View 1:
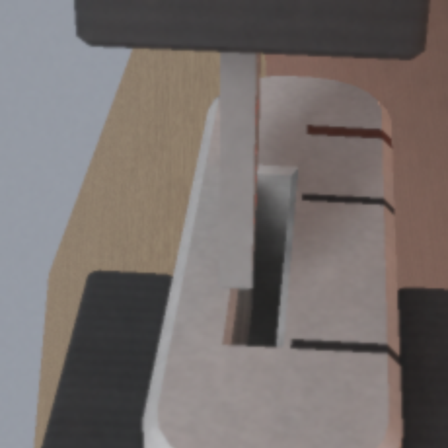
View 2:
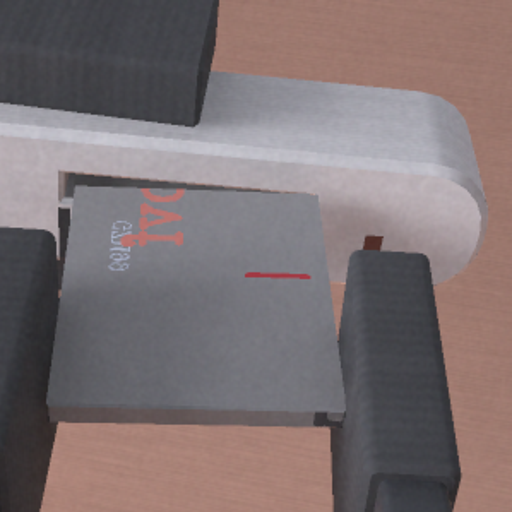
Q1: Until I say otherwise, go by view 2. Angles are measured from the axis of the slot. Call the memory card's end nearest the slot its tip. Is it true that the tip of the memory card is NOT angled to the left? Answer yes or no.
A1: no
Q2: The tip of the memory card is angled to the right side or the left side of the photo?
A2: It is angled to the left side.
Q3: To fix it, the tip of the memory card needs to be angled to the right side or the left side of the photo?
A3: It needs to be angled to the right side.
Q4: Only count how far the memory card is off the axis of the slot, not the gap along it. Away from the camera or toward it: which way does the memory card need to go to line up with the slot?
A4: away
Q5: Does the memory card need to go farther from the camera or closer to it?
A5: Farther from the camera, by 1.8 mm.
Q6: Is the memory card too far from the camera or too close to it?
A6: Too close to the camera, by 1.8 mm.
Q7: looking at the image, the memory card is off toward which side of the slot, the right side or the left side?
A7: the right side
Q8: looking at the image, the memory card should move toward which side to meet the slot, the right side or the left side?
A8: the left side
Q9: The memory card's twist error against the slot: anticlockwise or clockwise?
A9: The twist error is anticlockwise.
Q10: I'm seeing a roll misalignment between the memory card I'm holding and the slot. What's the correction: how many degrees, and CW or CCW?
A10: 2° CW
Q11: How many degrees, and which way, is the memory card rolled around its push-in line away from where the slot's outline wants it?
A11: 2° counterclockwise.
